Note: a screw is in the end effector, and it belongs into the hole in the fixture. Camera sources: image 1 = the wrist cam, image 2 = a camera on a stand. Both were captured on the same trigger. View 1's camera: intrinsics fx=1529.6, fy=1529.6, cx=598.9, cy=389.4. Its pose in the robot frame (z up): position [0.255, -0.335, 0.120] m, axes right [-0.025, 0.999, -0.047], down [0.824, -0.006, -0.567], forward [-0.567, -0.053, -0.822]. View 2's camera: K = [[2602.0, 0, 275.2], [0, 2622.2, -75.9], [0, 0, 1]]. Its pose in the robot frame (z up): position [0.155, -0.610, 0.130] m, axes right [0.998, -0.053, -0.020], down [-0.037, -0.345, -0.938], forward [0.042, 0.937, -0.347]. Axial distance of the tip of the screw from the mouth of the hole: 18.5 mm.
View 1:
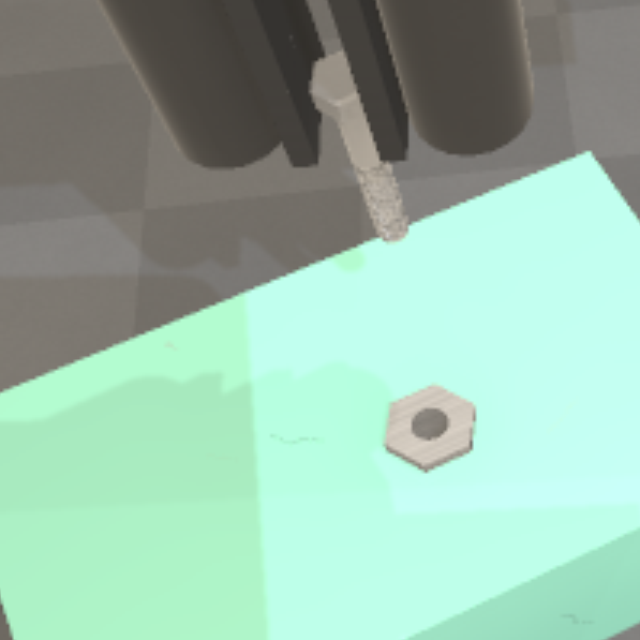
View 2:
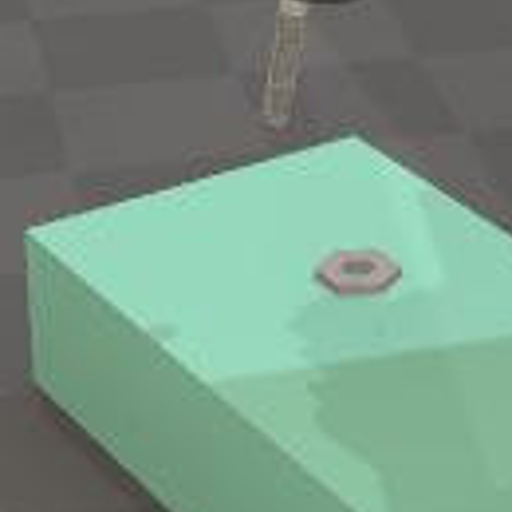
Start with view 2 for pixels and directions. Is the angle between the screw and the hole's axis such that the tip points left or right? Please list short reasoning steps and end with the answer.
Tip at x=274, y=118
10 mm back along its center line: x=289, y=31
If it were straight, that would be at x=272, y=30
The difference has a component of 17.1 px right
At about 9.65 px/mm, that's 17.1 / 9.65 = 1.8 mm
Its rear end leans asin(1.8 / 10) = 10° that way, so its tip points left
So: Left
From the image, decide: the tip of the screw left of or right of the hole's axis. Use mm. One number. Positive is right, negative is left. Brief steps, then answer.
Tip at x=274, y=118, hole at x=358, y=266
Gap along the axis ≈ 18.5 mm
Pushed straight in, it lands at x=278, y=277
Its miss has a component of 80.3 px left
Scale that way ≈ 9.28 px/mm
Offset = 80.3 / 9.28 = 8.7 mm
So: -8.7
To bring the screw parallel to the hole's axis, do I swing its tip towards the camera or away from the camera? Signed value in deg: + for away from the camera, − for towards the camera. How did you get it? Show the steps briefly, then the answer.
If it were straight, the screw would be seen about 65° from end-on
It's seen about 66° from end-on
Its rear end leans 66 - 65 = 1° away from the camera, so its tip points towards the camera
So: 1
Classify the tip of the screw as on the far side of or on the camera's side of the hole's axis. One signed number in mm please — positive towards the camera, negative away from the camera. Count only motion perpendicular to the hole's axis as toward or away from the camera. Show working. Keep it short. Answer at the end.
View 2: tip at x=274, y=118, hole at x=358, y=266
View 1: tip at x=393, y=229, hole at x=429, y=423
Let g be the gap along the axis, d the offset away from view 2's camera, and s the offset to the right in view 2
s ≈ -8.7 mm
In view 2 it looks 15.3 mm out along the axis: 0.88 g + 0.47 d + 0.01 s = 15.3
In view 1 it looks 1.1 mm across the axis (right is positive): 0.94 d - 0.34 s = 1.1
Solving: g = 18.5 mm, d = -2.0 mm
So: 2.0
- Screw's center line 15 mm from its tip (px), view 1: x=361, y=135
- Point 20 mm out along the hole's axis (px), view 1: x=397, y=295
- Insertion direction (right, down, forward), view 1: [0.05, 0.57, 0.82]
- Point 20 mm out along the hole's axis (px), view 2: x=356, y=96
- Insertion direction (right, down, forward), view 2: [0.02, 0.94, 0.35]
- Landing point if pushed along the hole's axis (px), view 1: x=422, y=350
